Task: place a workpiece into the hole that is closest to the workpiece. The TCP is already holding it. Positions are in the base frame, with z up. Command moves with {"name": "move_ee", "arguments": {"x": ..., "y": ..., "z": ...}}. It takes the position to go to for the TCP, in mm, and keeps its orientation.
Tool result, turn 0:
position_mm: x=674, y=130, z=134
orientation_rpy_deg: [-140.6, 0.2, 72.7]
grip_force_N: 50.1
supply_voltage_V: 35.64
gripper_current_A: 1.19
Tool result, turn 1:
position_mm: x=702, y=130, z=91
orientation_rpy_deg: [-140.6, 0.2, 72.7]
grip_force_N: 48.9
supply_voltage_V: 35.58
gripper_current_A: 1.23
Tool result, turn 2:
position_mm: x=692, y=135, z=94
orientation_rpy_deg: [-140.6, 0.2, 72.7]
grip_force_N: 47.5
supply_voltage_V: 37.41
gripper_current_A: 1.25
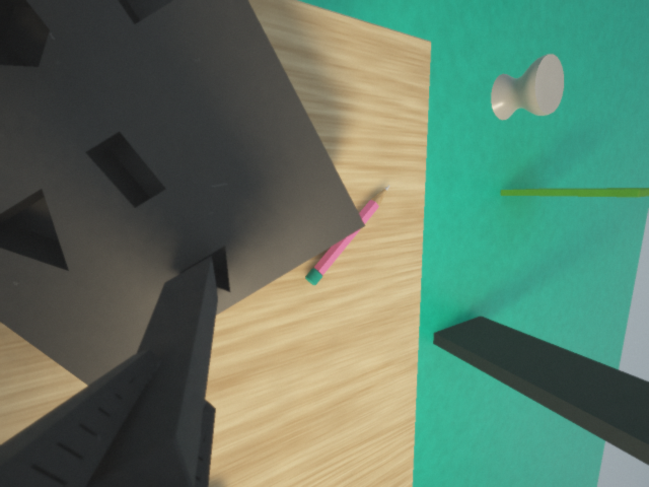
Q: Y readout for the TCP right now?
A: 135 mm

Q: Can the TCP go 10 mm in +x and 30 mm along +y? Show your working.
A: Now at x=692, y=135, z=94
Move by x=10, y=30, z=0
x: 692 + 10 = 702
y: 135 + 30 = 165
z: 94 + 0 = 94
=> {"name": "move_ee", "arguments": {"x": 702, "y": 165, "z": 94}}

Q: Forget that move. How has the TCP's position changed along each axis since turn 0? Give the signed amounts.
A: x=18, y=5, z=-40
